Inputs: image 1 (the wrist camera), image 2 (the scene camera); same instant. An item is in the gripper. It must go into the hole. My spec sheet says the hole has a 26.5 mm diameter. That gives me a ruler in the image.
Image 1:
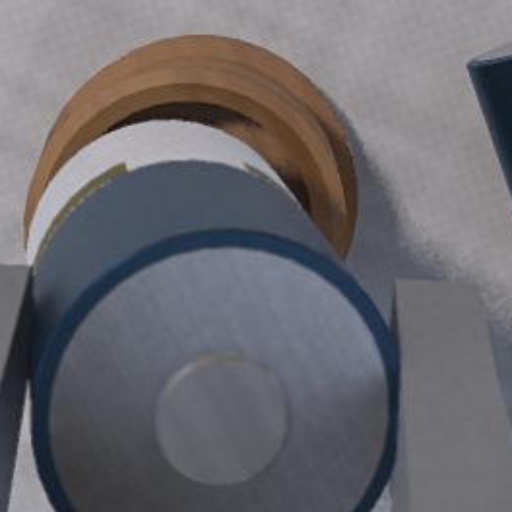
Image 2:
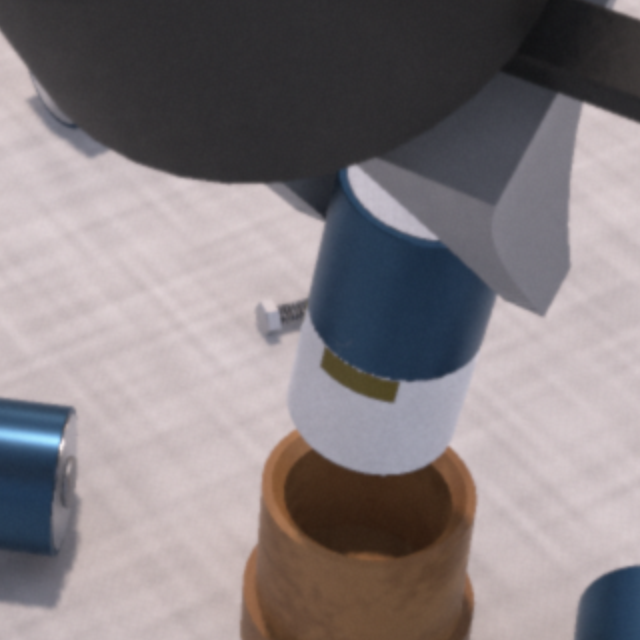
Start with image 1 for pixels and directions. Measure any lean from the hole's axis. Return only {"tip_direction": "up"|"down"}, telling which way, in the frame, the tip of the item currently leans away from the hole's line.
{"tip_direction": "up"}

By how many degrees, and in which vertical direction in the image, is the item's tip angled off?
4° up

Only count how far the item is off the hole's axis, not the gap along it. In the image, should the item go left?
No

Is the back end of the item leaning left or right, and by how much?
Right, 8°

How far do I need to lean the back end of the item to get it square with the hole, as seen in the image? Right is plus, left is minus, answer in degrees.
-8°

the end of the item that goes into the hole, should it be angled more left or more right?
right
